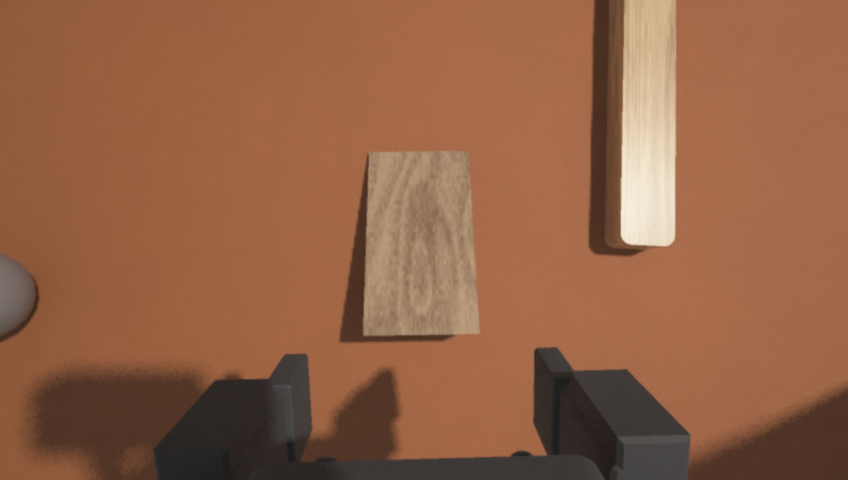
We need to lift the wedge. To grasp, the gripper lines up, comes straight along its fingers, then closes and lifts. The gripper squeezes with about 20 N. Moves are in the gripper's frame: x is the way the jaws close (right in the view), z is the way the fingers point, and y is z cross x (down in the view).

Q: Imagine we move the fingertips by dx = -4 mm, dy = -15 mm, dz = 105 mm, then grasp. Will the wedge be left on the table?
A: No.

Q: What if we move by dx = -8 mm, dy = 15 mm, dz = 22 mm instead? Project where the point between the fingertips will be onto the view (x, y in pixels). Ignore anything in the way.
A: [397, 401]

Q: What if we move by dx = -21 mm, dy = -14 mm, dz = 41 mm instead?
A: [364, 304]

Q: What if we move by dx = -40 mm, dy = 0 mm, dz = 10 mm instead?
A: [295, 378]

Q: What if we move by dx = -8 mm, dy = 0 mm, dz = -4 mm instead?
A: [393, 396]
